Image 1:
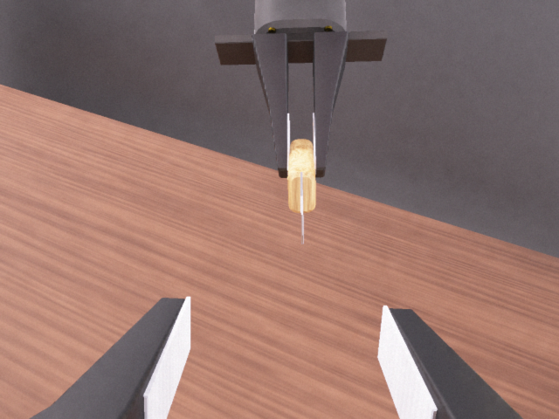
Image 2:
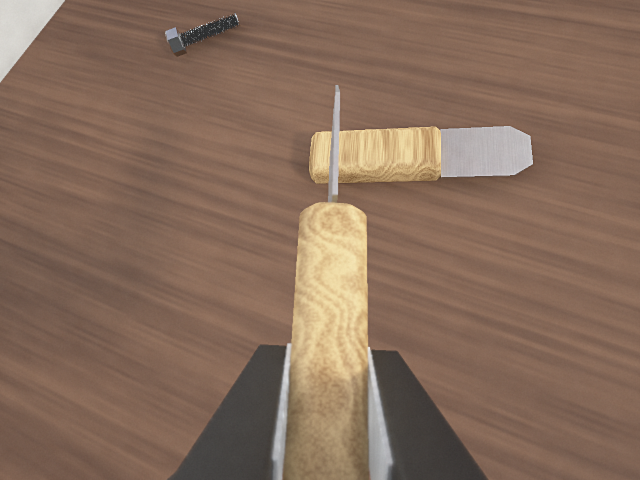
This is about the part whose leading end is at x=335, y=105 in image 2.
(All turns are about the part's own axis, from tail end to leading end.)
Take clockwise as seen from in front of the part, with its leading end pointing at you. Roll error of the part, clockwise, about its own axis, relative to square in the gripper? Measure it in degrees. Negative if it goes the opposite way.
0
